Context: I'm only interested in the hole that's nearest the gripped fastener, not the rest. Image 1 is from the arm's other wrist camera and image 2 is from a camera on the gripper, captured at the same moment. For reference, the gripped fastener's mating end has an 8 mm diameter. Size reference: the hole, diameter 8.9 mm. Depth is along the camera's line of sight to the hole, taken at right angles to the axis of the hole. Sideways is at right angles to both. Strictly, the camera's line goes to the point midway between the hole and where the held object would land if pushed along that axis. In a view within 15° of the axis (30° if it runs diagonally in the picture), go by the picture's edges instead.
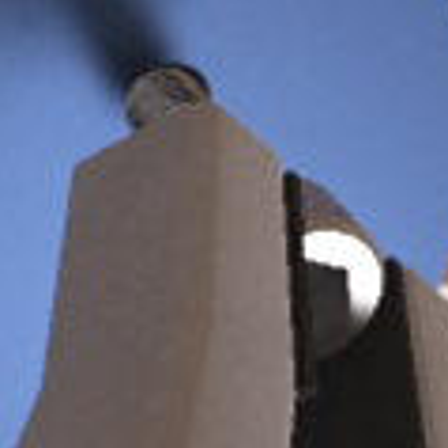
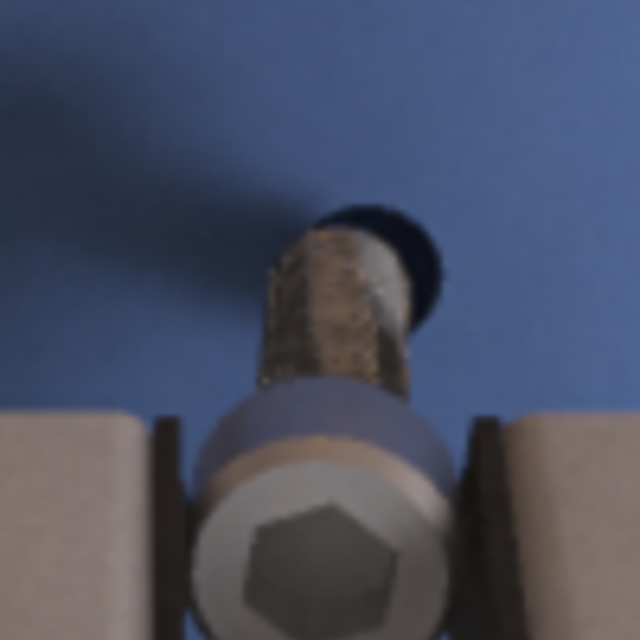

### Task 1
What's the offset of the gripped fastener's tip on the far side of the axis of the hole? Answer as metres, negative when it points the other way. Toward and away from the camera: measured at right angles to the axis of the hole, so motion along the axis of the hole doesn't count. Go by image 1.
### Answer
-0.0017
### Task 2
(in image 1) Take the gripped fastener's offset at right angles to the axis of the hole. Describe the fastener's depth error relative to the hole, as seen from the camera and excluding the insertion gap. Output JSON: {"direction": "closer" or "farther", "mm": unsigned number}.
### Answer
{"direction": "closer", "mm": 1.7}
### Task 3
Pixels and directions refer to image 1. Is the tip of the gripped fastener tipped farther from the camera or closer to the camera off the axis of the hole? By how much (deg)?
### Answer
farther, 4.4 deg
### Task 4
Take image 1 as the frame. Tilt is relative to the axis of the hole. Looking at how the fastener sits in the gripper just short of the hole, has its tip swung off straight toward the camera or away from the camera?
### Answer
Its tip has swung 4.4° away from the camera.
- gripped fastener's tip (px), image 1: (162, 104)
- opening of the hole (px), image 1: (168, 105)
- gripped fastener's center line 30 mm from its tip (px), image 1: (283, 262)
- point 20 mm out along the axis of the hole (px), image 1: (256, 207)
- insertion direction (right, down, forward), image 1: [-0.37, -0.43, 0.82]
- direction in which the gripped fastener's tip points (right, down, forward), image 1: [-0.31, -0.40, 0.86]
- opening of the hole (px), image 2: (366, 278)
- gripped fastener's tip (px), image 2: (337, 290)
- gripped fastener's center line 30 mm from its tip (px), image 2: (323, 522)
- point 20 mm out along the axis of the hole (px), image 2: (394, 411)
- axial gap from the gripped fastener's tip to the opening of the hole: 0.0017 m
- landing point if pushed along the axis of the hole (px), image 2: (336, 280)
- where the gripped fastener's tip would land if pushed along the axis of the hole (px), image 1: (156, 97)
